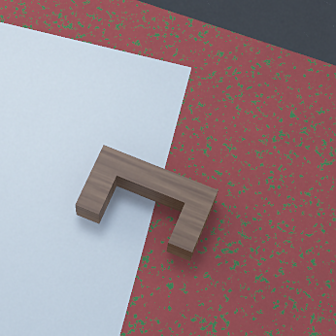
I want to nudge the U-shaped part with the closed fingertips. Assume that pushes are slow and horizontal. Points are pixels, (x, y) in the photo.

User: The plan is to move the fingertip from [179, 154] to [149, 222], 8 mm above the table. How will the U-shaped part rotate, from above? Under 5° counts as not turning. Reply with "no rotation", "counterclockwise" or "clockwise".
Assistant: clockwise
